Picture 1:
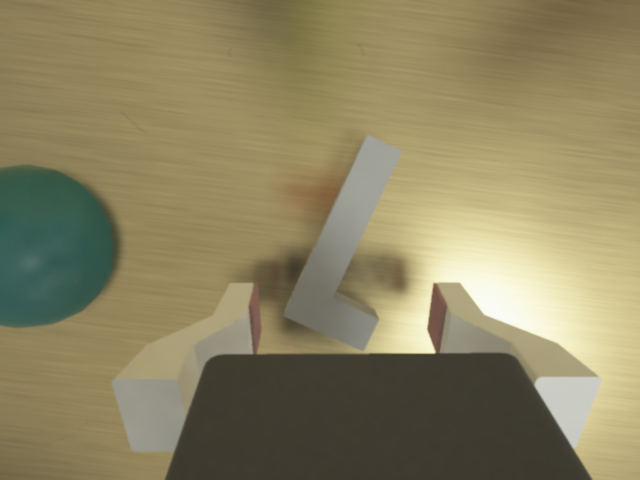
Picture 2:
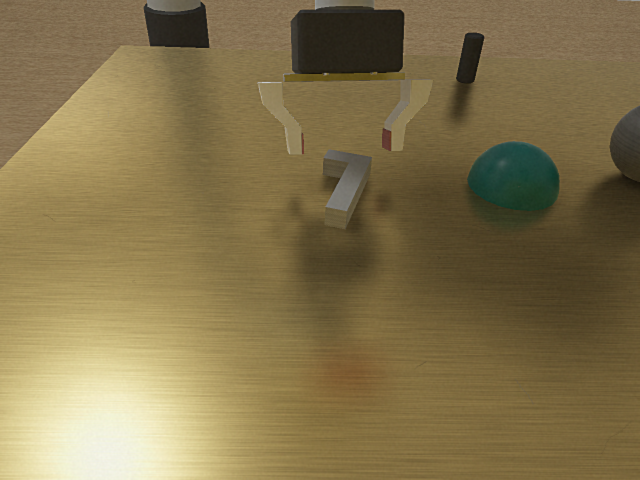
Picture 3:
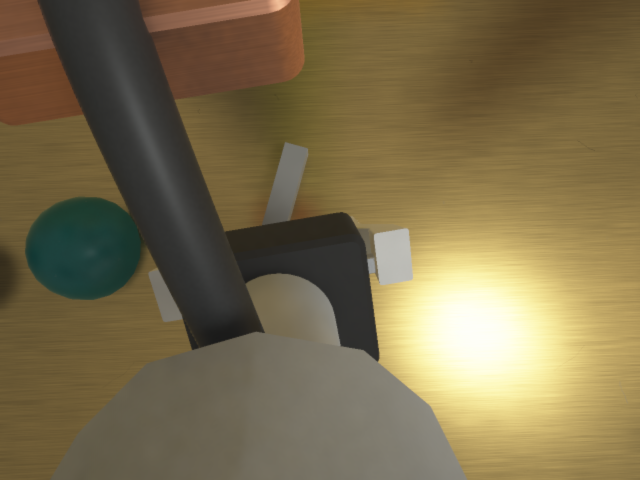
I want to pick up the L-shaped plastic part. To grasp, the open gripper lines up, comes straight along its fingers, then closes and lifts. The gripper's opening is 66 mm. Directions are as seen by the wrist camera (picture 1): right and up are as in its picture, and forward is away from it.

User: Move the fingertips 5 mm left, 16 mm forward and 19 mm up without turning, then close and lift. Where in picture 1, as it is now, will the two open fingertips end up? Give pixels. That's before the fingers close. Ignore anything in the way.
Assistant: [253, 256] and [407, 255]

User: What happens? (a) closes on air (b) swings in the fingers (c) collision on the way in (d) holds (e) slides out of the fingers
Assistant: d
